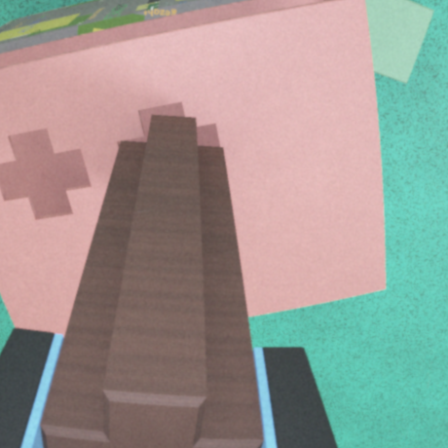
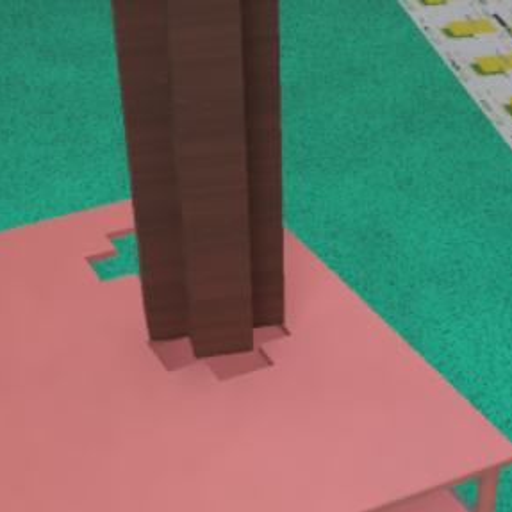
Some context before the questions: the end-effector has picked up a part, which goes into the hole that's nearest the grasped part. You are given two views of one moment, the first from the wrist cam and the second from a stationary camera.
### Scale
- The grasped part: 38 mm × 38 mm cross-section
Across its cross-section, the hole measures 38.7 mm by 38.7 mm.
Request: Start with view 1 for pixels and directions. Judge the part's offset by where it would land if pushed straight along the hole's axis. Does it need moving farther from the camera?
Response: No.
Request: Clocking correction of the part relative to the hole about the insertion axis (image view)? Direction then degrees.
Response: CCW 15 deg
